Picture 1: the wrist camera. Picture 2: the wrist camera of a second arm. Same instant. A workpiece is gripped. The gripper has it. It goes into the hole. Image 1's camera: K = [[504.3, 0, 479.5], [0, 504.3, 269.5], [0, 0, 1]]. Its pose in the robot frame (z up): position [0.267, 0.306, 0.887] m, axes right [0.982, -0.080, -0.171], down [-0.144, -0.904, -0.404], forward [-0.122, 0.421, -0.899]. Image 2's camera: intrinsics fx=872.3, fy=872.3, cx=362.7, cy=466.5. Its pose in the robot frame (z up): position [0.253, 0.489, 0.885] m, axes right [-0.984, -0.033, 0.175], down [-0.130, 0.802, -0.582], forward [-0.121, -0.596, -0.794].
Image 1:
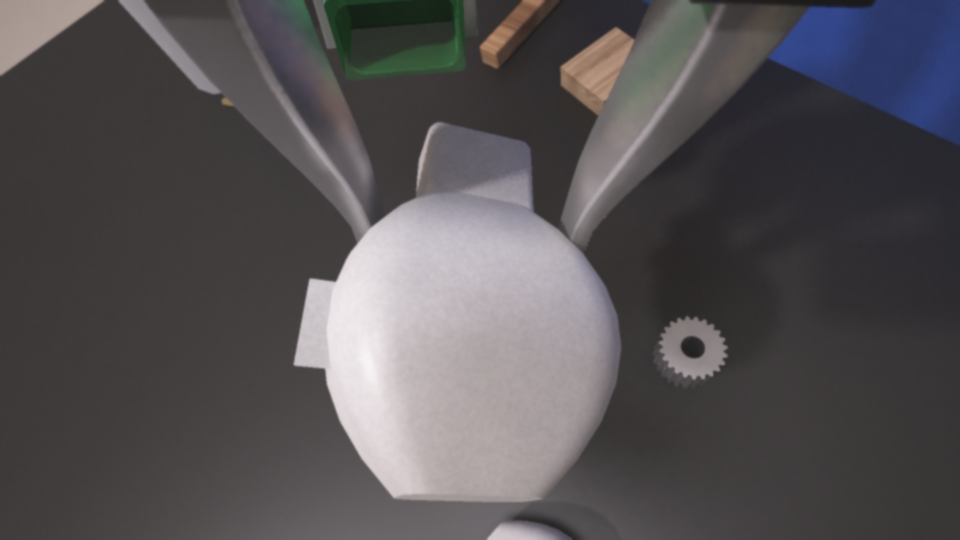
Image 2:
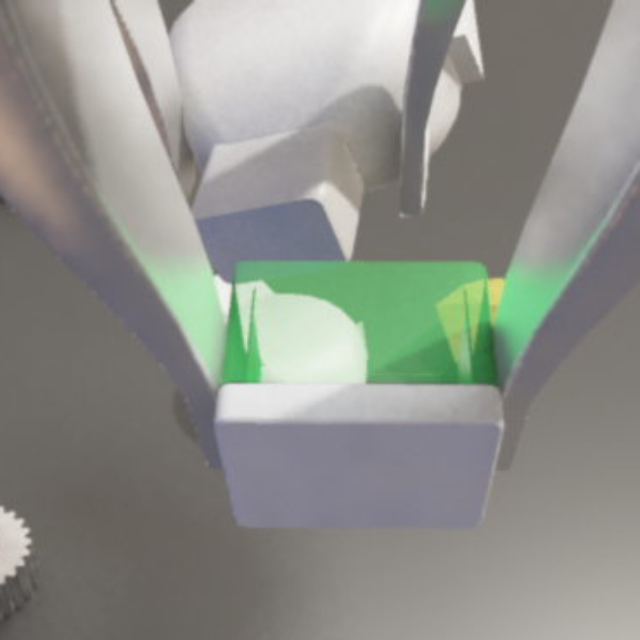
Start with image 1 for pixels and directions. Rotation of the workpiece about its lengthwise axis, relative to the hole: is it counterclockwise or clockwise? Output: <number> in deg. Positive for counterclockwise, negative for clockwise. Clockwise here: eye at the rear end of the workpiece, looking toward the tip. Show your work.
Across its tip, its midline runs from [426, 142] to [518, 162]
Matched to the hole, that would run from [425, 152] to [521, 152]
So it's rolled about 18° clockwise
So: -18
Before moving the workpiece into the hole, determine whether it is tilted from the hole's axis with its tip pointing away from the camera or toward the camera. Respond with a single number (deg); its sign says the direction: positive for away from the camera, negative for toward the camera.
1
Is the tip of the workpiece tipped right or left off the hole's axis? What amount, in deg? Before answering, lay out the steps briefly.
Tip at [473, 152]
50 mm back along its center line: [470, 362]
If it were straight, that would be at [502, 362]
The difference has a component of 32.2 px left
At about 5.38 px/mm, that's 32.2 / 5.38 = 6.0 mm
Its rear end leans asin(6.0 / 50) = 7° that way, so its tip points right
So: Right, 7°
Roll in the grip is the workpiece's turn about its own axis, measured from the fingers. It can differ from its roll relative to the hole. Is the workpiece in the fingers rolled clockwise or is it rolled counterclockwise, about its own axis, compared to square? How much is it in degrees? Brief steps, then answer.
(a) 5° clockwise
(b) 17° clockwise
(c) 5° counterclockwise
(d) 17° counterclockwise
Across its tip, its midline runs from [426, 142] to [518, 162]
Square in the fingers, that would run from [425, 151] to [521, 153]
So it's rolled about 17° clockwise
So: b
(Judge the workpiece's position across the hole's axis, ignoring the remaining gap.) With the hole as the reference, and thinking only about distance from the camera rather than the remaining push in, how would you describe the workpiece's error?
Further from the camera than the target
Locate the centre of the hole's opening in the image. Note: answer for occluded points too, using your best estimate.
[400, 38]
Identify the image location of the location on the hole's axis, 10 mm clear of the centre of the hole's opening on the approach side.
[402, 68]
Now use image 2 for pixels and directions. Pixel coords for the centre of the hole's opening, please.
[359, 326]
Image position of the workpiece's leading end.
[268, 244]
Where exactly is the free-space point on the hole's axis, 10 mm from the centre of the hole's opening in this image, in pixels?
[359, 272]
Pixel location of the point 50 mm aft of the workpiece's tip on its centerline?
[316, 63]
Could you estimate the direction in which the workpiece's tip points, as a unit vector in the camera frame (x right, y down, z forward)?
[-0.12, 0.82, -0.55]
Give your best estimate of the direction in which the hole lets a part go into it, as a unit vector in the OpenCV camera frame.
[0.00, 0.82, -0.57]
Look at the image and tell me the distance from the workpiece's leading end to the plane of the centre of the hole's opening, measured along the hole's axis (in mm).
27.4 mm
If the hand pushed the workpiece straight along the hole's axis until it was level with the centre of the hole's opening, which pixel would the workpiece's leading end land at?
[256, 377]
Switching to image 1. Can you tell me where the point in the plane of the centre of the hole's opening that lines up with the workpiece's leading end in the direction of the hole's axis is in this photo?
[462, 68]
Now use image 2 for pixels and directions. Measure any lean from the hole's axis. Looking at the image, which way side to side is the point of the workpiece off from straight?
Left
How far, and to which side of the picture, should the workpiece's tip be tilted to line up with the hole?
7° to the right
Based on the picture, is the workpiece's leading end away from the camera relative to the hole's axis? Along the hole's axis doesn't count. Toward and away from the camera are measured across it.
Yes
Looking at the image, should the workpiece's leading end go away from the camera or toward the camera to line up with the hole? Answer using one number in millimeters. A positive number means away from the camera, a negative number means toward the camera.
-11.5
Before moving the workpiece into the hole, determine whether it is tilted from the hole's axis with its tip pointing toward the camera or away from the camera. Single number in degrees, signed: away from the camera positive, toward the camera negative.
1
